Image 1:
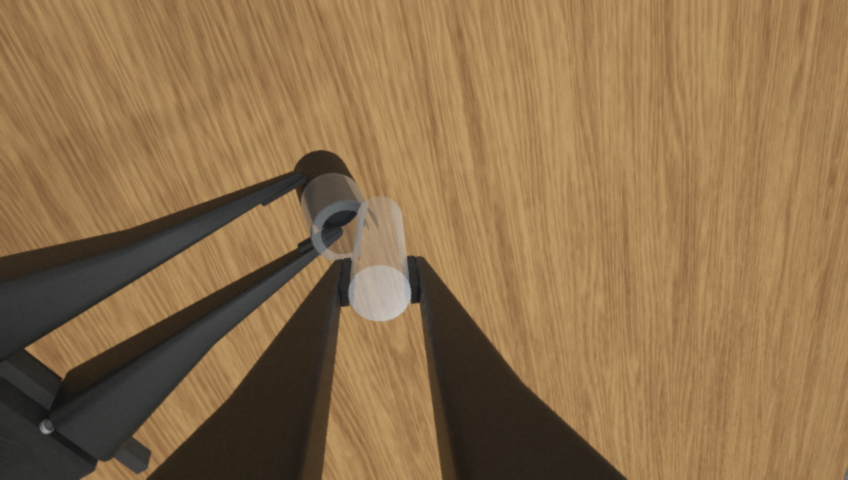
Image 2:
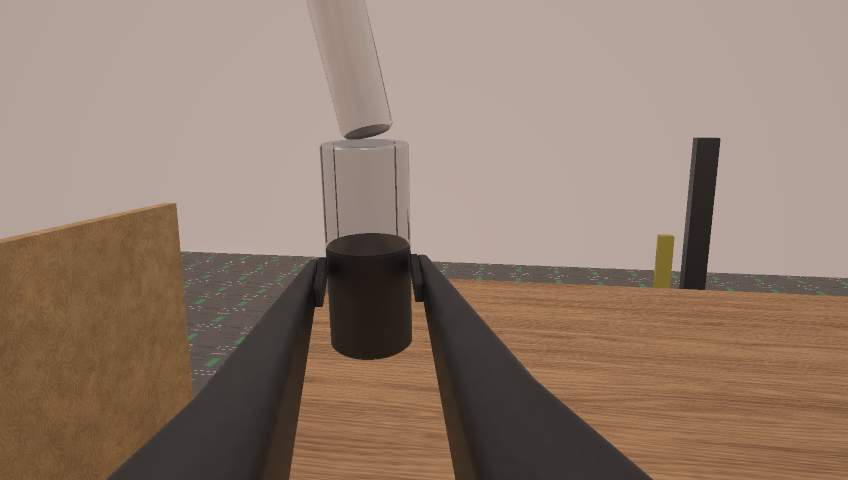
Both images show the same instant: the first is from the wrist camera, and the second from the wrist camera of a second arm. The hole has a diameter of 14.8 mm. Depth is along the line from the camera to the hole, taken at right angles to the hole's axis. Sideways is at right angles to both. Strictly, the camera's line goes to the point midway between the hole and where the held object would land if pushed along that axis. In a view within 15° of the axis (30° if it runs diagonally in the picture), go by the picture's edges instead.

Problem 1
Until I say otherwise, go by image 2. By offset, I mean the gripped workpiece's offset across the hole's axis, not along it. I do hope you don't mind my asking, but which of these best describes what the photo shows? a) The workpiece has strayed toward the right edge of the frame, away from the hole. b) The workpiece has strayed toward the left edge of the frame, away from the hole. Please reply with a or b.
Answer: a

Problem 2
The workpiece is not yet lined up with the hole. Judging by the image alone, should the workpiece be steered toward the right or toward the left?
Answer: Toward the left

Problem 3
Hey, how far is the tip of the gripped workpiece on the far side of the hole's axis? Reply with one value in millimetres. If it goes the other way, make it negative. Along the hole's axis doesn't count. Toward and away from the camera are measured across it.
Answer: +11

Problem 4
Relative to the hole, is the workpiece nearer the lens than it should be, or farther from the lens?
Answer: Farther

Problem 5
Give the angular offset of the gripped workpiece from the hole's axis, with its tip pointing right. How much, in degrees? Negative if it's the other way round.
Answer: +11

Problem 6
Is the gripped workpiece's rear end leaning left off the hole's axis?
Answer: Yes

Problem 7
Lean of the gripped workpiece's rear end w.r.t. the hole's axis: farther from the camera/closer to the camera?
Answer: Closer
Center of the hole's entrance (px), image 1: (345, 232)
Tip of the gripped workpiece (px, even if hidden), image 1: (379, 216)
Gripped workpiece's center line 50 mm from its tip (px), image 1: (379, 288)
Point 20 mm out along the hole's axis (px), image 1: (358, 263)
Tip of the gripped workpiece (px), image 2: (367, 131)
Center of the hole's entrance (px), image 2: (364, 143)
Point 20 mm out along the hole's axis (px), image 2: (361, 54)
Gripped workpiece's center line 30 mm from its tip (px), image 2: (337, 6)
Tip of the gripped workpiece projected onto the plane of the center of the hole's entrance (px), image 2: (367, 138)
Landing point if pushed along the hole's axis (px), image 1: (378, 214)

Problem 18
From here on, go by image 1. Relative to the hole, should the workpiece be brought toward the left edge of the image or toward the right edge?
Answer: It should be brought toward the left edge.

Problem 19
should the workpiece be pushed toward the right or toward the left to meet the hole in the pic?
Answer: toward the left

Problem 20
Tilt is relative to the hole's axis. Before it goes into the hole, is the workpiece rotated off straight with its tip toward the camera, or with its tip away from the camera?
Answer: It's rotated with its tip away from the camera.
